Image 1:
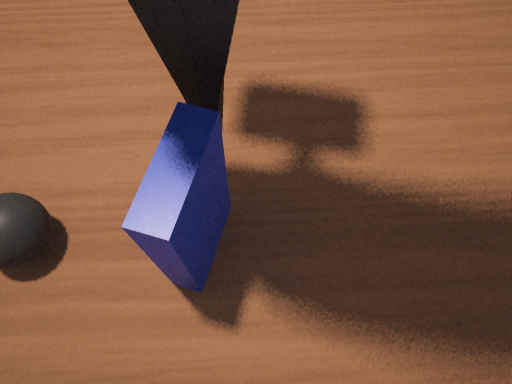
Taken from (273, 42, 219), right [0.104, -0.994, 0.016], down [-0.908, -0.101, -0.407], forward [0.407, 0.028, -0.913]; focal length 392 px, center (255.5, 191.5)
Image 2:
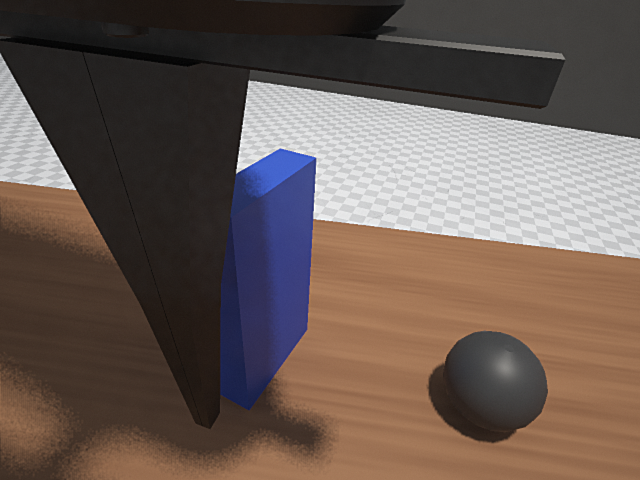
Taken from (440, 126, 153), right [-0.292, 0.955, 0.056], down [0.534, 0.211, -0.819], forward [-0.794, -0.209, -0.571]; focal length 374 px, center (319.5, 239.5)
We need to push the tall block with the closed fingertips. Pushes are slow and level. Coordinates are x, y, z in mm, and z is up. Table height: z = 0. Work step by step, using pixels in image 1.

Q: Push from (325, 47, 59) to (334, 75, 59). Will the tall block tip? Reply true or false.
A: Center of mass: (192, 214)
Path: (251, 231) to (188, 206)
The push is 59 mm up, and the edge of the base is 8 mm past the center of mass.
Tipping takes table friction over about 0.1, and most tables have more.
Answer: true
